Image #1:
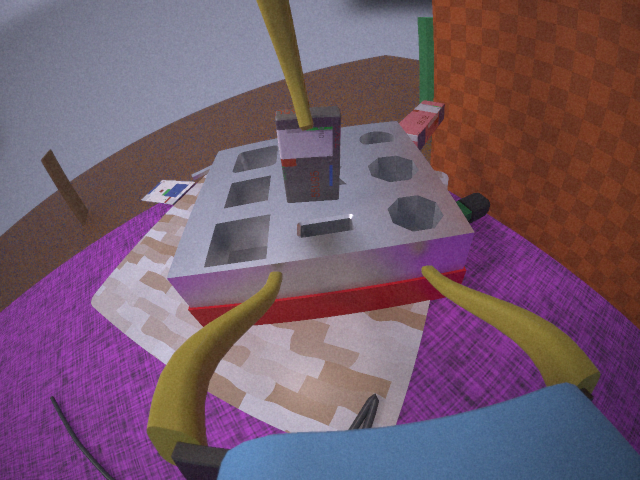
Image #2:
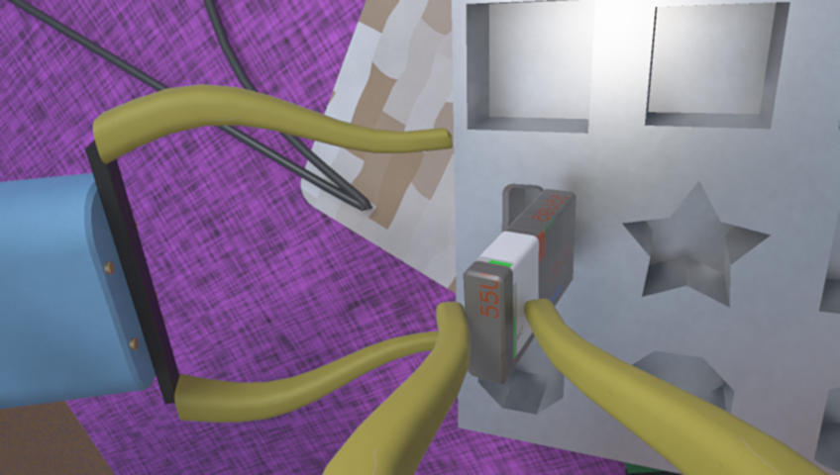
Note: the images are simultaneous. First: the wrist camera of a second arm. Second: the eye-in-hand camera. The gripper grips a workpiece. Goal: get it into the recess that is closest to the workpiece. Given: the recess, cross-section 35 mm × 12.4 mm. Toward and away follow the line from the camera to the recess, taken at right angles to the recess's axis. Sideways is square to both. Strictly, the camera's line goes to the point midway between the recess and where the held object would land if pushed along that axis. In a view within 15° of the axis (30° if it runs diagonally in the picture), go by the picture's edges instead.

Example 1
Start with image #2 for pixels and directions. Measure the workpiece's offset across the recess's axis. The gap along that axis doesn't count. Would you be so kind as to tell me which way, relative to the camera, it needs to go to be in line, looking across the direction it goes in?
Away from the camera
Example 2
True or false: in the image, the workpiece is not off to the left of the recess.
True
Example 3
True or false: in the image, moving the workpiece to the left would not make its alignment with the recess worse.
True
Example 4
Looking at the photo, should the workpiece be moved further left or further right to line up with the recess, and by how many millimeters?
Further left, 11 mm
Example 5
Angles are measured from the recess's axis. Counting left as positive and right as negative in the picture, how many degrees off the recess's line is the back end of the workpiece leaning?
4.9°
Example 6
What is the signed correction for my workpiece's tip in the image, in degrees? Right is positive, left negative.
-4.9°
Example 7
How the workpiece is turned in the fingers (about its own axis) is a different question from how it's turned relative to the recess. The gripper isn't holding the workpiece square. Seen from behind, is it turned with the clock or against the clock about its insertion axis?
It's turned against the clock.
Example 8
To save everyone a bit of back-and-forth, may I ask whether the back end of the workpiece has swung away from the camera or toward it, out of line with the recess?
Away
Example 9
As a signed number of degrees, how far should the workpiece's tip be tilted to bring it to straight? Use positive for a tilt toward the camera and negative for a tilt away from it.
-9.7°
